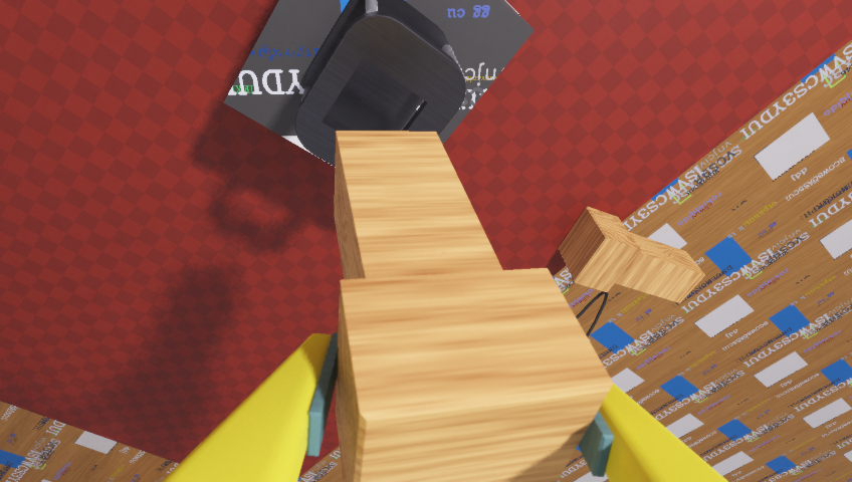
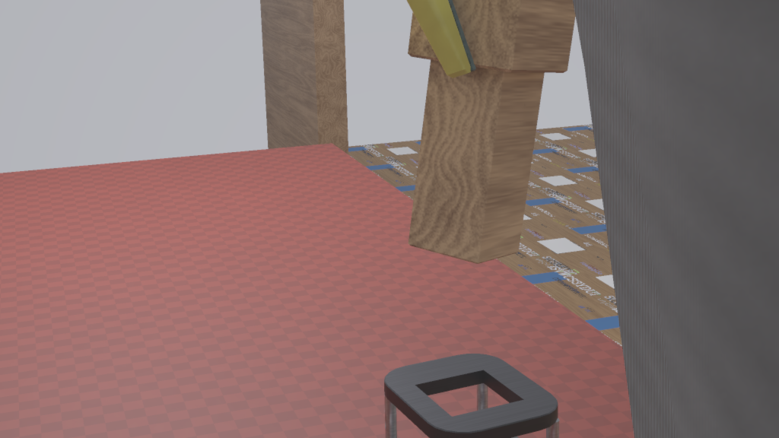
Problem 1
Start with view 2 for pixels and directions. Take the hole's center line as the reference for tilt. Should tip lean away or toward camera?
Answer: away
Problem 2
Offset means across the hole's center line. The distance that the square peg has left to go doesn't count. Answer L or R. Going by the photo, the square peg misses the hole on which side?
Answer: L
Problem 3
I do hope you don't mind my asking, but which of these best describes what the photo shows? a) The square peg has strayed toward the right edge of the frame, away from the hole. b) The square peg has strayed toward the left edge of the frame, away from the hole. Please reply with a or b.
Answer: b
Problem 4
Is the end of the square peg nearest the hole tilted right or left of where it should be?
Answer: left
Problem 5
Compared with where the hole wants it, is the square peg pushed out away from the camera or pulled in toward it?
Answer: Pushed out
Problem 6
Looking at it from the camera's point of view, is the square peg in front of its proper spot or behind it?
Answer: behind
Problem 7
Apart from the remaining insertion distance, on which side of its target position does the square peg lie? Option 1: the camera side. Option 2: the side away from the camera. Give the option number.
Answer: 2
